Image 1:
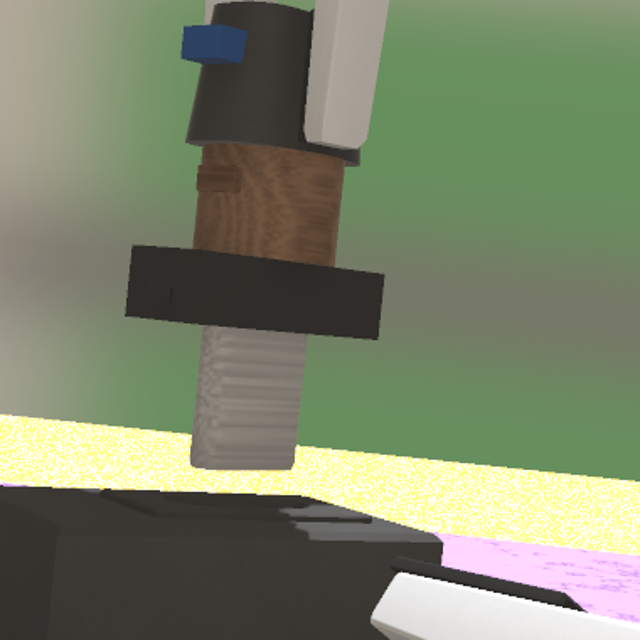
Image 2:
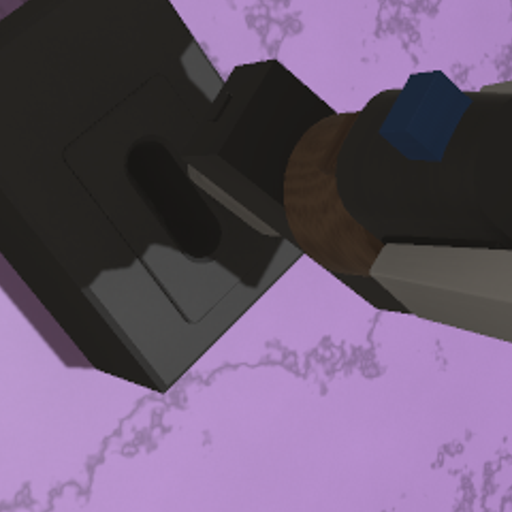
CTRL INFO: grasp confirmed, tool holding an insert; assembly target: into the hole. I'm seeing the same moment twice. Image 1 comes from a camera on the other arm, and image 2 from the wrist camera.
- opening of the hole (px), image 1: (237, 502)
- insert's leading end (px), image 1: (242, 467)
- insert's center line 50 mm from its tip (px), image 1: (270, 186)
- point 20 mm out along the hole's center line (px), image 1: (248, 386)
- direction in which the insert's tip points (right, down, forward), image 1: [-0.10, 0.99, 0.00]
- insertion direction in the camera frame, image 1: [-0.10, 0.99, 0.00]
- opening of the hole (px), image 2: (178, 200)
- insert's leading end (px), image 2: (234, 192)
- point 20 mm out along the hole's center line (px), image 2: (231, 201)
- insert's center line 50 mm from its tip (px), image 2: (403, 193)
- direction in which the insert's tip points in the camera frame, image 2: [-0.54, 0.00, 0.84]
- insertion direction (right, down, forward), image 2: [-0.54, 0.00, 0.84]
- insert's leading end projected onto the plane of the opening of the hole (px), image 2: (221, 192)
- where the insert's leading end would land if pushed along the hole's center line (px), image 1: (239, 496)

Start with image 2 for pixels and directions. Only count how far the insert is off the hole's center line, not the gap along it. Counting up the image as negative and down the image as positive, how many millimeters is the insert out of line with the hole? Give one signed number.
-2 mm

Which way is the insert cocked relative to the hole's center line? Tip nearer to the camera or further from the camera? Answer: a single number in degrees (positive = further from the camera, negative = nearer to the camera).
0

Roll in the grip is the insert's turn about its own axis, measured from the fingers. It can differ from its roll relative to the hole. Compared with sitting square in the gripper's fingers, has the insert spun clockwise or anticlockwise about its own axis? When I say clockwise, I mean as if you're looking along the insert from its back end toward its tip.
anticlockwise

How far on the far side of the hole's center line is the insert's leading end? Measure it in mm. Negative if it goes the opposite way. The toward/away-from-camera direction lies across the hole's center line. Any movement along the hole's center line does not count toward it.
+9

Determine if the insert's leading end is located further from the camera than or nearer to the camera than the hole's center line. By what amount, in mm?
further, 9 mm

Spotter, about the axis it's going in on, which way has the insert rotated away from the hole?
Counterclockwise

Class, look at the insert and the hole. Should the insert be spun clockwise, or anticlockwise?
clockwise

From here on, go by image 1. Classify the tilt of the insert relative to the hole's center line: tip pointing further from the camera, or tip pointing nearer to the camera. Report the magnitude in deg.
0°
